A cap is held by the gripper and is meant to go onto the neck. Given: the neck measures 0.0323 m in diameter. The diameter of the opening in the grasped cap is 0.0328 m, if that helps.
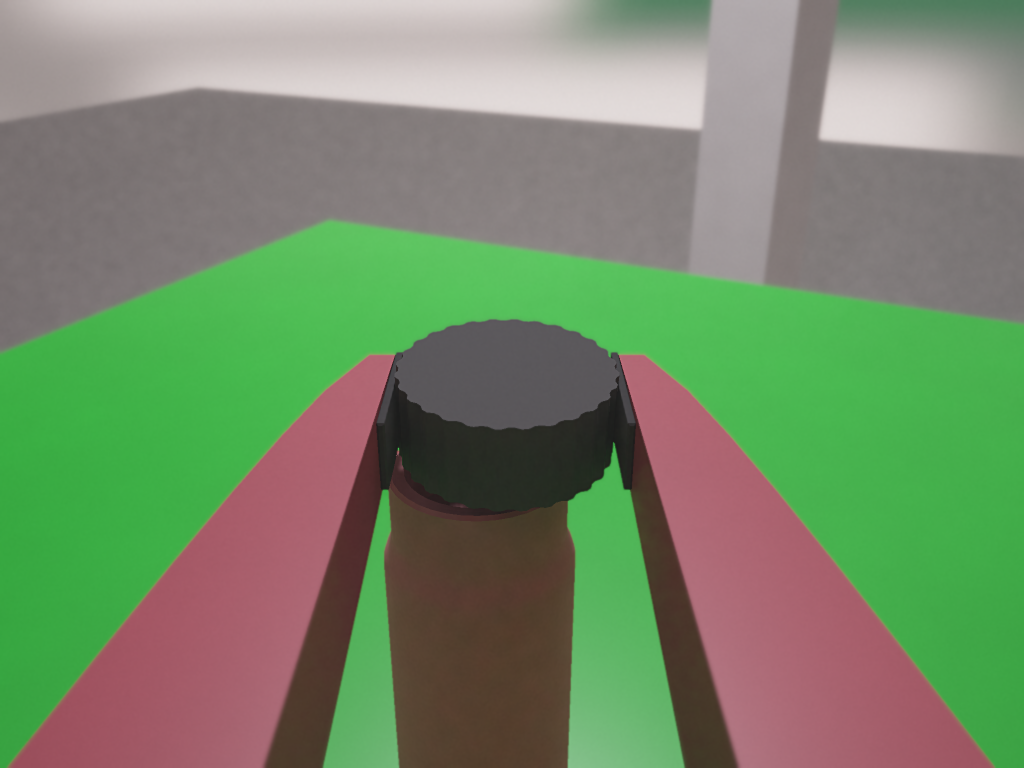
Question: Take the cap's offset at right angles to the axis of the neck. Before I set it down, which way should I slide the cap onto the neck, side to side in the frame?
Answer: Left
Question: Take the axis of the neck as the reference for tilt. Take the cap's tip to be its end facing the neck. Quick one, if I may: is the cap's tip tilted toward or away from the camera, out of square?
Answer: Away
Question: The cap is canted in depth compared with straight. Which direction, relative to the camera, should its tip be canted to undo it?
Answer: Toward the camera
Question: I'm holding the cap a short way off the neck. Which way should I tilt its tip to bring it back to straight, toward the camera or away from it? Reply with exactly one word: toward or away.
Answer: toward
